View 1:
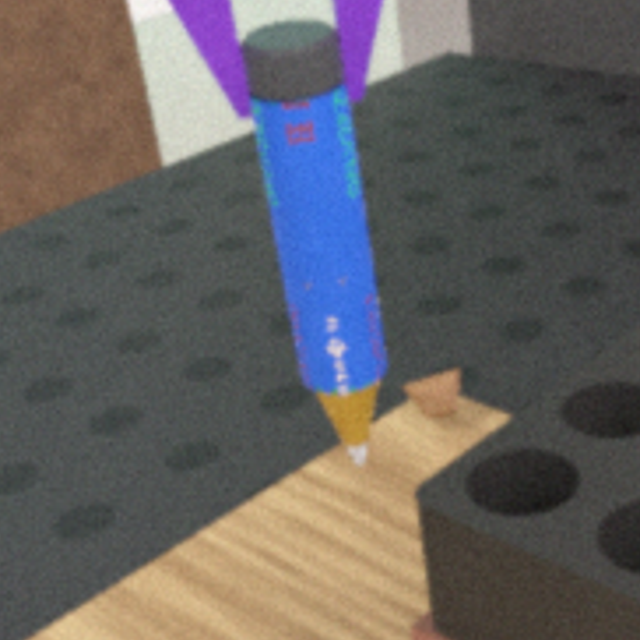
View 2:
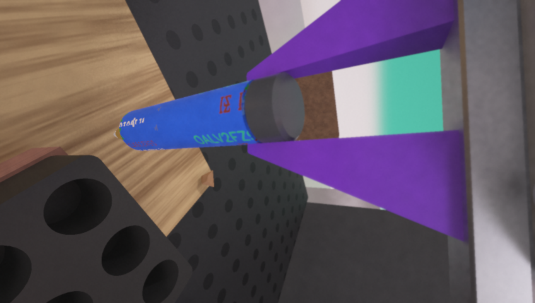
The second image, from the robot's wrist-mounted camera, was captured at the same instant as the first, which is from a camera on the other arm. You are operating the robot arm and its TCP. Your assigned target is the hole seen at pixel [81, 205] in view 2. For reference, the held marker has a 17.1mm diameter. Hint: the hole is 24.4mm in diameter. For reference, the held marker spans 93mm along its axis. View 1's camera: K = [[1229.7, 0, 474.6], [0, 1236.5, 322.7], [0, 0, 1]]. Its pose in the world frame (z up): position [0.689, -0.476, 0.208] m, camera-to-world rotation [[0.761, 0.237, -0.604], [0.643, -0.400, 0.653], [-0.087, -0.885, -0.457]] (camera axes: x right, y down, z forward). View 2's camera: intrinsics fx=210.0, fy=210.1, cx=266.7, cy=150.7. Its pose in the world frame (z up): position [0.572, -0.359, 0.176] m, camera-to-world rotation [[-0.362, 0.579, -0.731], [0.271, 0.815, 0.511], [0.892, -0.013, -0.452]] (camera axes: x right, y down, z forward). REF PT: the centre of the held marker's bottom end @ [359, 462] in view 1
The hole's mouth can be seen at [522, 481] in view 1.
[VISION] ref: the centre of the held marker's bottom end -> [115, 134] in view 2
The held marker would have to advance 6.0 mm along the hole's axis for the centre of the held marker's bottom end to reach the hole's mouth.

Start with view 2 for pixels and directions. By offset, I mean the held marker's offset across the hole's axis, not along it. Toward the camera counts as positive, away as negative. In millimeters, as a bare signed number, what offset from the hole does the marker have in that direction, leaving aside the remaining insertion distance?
-6.6
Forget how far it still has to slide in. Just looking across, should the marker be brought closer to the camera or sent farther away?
closer
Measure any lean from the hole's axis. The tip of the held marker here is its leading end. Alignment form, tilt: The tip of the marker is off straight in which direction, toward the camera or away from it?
The tip is off straight by 5° away from the camera.
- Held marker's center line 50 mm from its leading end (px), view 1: [325, 255]
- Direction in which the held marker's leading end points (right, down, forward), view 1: [0.08, 0.84, 0.53]
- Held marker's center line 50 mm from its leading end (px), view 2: [181, 124]
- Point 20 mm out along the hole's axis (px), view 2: [106, 211]
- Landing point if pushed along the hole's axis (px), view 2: [108, 135]
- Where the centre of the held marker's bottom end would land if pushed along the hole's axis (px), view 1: [363, 485]
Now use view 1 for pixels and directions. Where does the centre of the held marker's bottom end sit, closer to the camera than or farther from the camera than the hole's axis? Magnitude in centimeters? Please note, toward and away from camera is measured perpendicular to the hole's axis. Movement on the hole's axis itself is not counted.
Farther, 0.56 cm
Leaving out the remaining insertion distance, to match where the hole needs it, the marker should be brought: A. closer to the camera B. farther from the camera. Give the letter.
A
